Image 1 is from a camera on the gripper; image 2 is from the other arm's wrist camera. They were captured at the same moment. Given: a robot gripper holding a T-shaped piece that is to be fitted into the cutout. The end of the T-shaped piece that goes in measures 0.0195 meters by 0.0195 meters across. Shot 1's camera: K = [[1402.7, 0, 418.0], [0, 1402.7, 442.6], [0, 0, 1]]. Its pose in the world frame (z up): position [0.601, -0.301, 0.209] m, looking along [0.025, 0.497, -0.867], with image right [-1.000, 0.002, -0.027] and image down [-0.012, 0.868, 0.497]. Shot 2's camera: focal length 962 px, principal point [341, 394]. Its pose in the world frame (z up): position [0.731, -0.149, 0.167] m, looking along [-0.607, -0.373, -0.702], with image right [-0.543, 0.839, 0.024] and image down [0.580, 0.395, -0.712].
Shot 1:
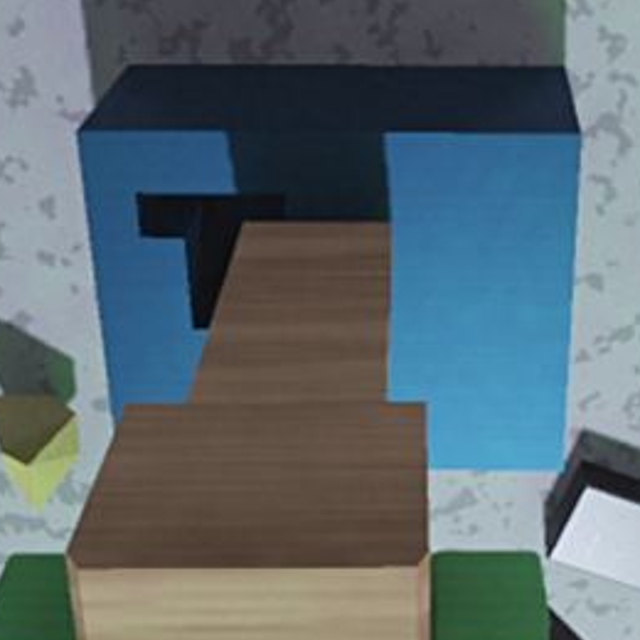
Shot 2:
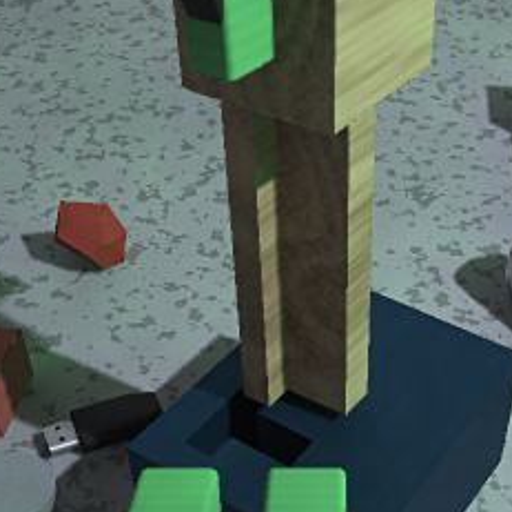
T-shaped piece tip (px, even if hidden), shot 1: [320, 290]
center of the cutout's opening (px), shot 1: [215, 263]
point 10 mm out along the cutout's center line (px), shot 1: [203, 293]
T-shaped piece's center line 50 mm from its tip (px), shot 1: [293, 466]
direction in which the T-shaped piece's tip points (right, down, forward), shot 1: [-0.01, -0.46, 0.89]
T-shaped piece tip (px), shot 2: [314, 387]
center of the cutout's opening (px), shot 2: [258, 432]
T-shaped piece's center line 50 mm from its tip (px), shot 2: [310, 153]
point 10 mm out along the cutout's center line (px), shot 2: [256, 394]
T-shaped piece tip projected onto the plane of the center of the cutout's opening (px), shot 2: [314, 394]
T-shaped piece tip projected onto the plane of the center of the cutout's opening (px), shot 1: [321, 285]

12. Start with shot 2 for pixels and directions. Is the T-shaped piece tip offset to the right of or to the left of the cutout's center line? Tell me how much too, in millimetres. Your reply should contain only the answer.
right, 11 mm

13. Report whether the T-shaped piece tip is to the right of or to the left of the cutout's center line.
right

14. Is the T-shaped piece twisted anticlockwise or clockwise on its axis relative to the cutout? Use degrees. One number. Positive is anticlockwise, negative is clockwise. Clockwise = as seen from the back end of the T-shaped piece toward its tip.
0

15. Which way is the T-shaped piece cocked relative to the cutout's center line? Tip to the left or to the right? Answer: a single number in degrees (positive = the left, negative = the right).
-1

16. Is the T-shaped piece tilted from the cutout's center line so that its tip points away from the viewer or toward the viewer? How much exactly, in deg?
toward, 3 deg

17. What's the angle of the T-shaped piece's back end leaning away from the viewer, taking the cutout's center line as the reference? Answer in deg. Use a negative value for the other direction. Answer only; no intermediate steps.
3

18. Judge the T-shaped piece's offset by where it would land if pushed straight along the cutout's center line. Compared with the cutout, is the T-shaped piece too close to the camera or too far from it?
Too far

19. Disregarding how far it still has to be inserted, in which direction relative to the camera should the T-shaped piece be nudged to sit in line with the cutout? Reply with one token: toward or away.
toward
